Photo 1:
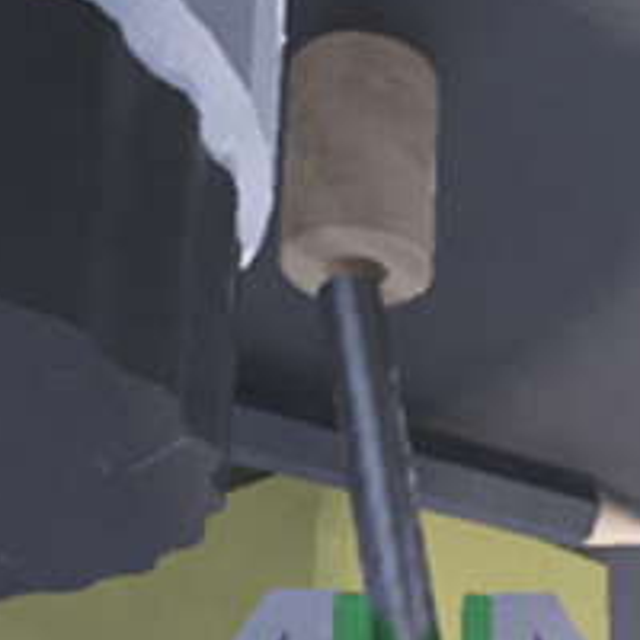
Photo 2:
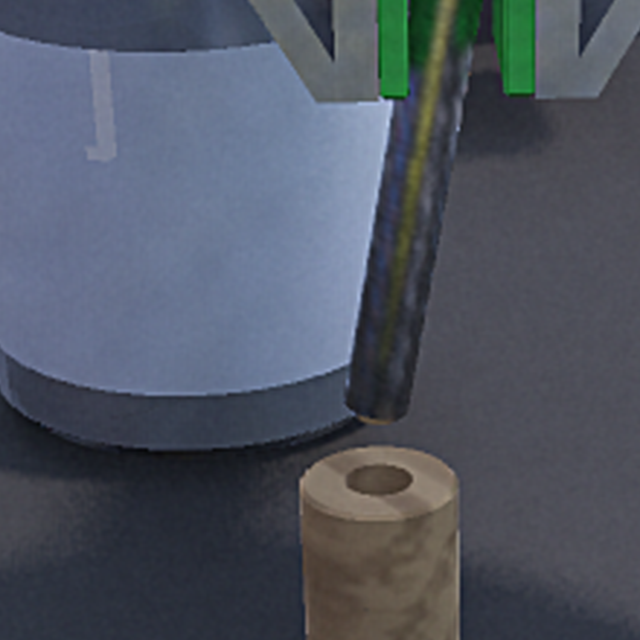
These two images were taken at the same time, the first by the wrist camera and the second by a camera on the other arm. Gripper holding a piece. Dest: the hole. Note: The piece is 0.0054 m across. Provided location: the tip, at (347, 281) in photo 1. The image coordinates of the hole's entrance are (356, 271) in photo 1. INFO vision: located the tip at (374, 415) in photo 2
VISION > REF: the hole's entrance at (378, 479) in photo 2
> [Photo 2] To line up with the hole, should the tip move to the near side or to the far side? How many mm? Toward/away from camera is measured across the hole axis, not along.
Near side, 5 mm

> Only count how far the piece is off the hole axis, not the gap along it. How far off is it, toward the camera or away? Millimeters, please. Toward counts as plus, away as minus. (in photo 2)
-5 mm

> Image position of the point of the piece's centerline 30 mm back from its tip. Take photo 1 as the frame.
(403, 617)

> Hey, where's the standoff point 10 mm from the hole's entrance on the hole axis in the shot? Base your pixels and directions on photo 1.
(352, 375)

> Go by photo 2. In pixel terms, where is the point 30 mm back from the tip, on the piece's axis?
(435, 64)

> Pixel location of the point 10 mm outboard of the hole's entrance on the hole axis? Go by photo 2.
(375, 368)

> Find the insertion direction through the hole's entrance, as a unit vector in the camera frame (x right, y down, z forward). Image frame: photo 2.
[0.00, 0.83, 0.55]

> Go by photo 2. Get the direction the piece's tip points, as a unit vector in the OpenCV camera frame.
[-0.19, 0.83, 0.53]

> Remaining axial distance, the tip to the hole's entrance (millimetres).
4 mm

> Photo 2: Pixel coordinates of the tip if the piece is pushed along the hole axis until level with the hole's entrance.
(375, 454)

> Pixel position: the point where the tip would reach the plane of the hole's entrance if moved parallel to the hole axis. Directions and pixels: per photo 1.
(348, 242)
